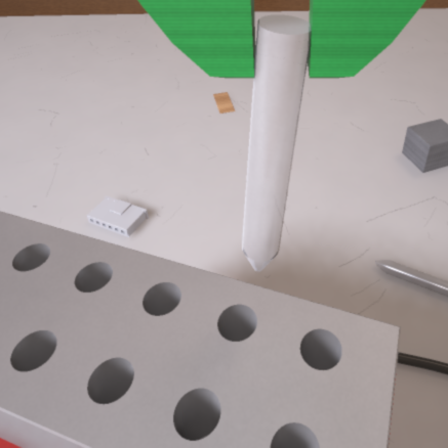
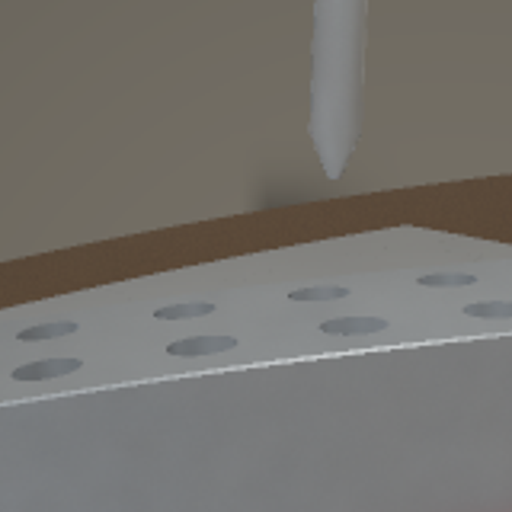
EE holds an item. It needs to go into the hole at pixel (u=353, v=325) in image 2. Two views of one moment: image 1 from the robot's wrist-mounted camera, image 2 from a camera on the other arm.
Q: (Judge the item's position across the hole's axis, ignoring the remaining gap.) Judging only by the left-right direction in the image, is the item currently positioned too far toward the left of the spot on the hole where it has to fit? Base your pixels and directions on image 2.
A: Yes

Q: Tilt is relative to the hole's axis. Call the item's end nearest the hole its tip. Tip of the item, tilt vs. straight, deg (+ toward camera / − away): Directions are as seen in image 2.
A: 3.7°

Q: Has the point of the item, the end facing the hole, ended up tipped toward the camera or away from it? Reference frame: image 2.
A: Toward the camera

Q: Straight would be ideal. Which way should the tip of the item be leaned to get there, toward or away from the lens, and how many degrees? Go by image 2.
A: Away from the lens, 3.7°

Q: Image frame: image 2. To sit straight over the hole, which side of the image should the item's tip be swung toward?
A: Right

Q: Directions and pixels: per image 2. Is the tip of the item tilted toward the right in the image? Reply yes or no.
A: no

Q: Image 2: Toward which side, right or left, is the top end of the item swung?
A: right

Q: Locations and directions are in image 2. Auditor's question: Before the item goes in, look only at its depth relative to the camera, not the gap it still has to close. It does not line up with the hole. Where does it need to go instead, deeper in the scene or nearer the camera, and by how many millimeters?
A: Nearer the camera, 30 mm
